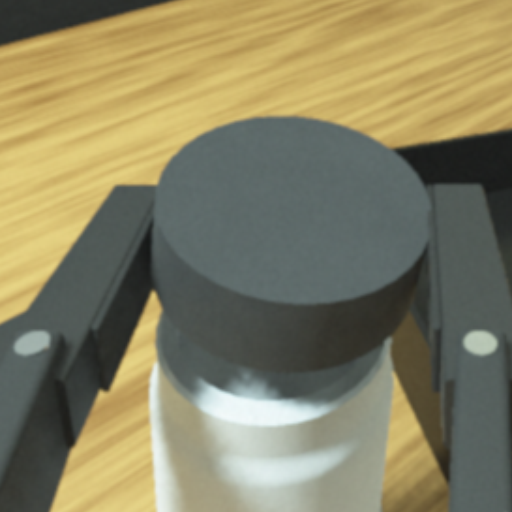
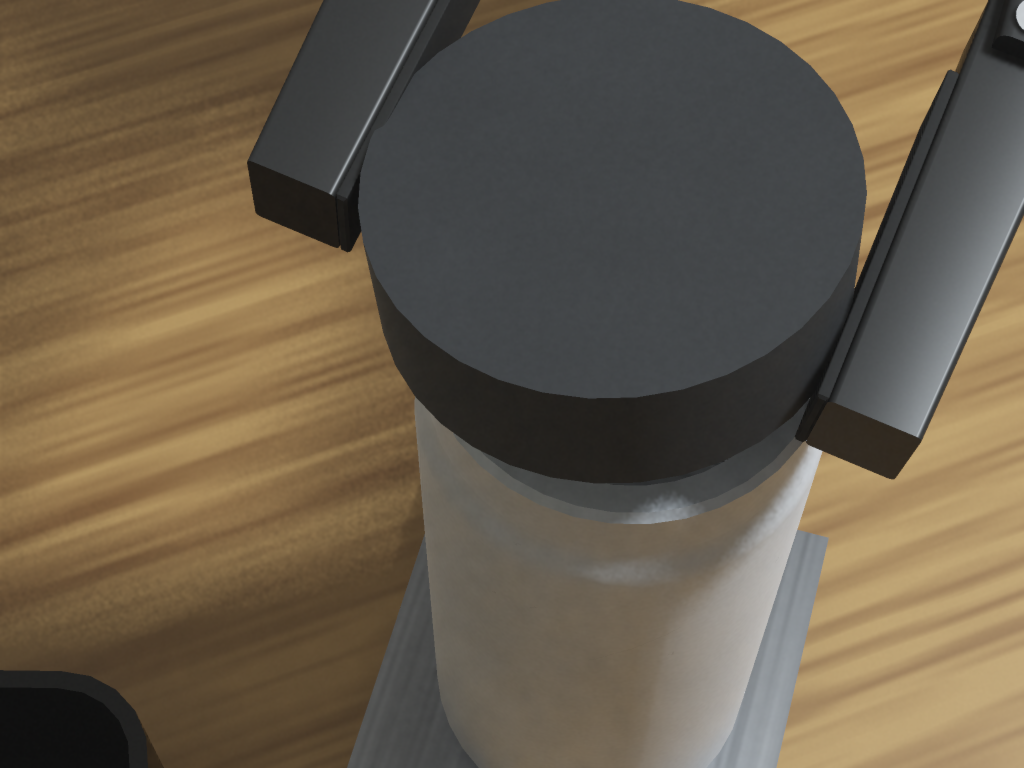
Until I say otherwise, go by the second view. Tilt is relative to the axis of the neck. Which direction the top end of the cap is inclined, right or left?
It is inclined to the left.
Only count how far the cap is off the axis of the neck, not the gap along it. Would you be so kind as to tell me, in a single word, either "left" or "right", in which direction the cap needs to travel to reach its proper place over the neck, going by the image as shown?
right
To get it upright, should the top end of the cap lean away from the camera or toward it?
toward
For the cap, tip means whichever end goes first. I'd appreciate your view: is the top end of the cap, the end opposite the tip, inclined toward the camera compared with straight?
No
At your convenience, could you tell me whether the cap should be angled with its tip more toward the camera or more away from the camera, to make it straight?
Away
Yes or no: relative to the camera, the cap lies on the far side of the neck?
No
